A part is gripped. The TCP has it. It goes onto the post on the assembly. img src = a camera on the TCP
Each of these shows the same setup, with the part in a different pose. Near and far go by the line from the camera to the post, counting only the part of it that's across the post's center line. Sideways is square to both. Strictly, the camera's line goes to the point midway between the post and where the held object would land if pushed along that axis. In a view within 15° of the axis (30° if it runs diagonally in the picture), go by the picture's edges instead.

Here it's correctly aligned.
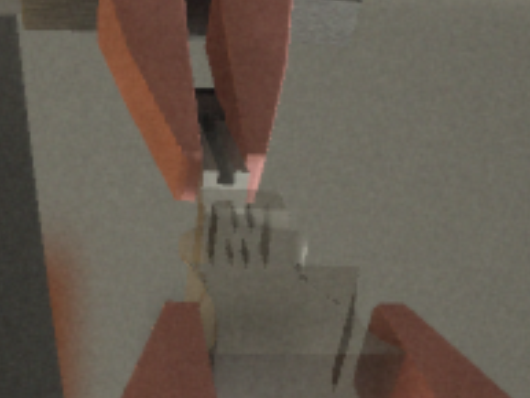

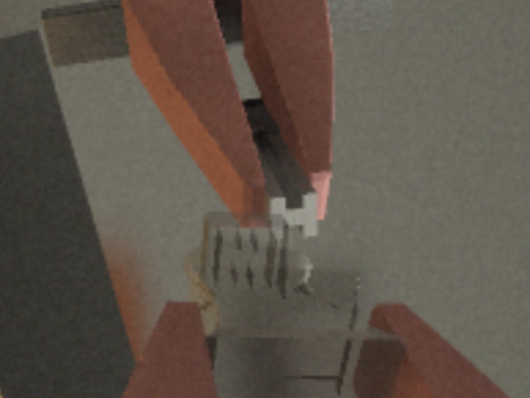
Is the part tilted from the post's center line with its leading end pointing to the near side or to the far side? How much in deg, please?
Far side, 7°
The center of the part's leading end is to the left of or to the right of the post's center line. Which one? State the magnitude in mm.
Left, 14 mm

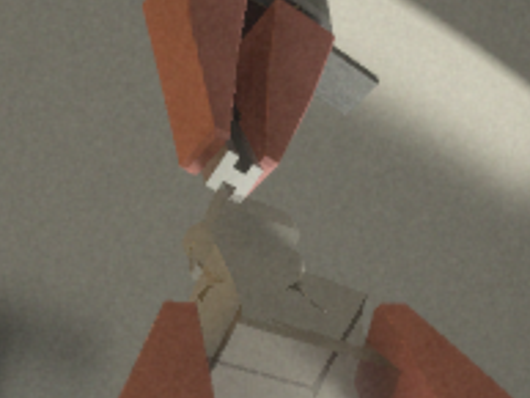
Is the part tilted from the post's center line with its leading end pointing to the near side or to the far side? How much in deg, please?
Far side, 3°
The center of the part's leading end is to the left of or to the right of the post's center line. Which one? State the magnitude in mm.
Left, 4 mm

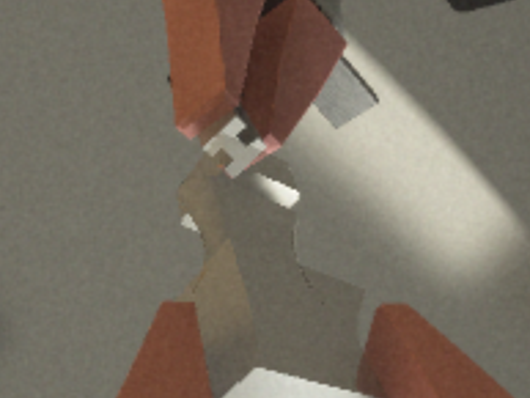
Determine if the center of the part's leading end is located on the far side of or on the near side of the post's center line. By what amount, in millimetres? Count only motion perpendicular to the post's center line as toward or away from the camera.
Near side, 3 mm
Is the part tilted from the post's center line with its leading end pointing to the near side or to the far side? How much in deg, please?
Near side, 15°
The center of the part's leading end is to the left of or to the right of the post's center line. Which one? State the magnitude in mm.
Left, 3 mm

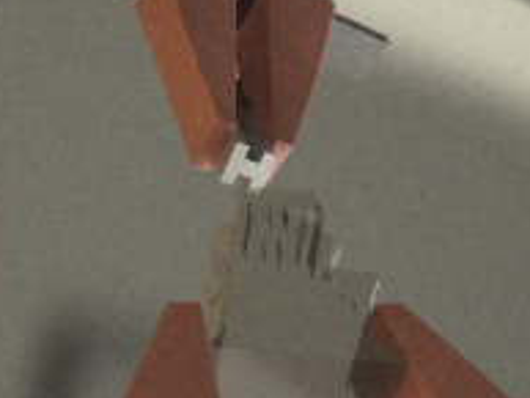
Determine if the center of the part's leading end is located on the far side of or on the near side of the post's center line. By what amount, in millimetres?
Far side, 3 mm

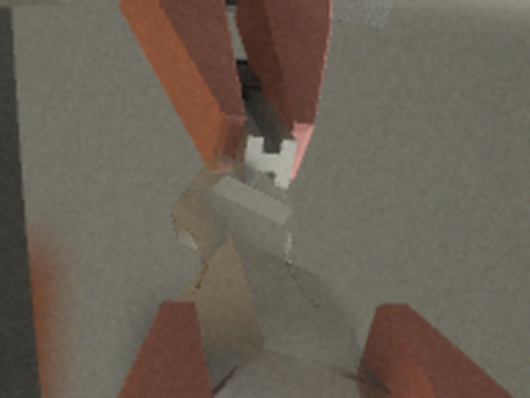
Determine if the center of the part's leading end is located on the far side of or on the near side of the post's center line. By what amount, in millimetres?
Far side, 1 mm
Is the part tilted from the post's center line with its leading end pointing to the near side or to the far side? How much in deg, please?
Near side, 10°
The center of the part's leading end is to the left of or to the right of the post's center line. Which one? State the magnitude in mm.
Left, 12 mm
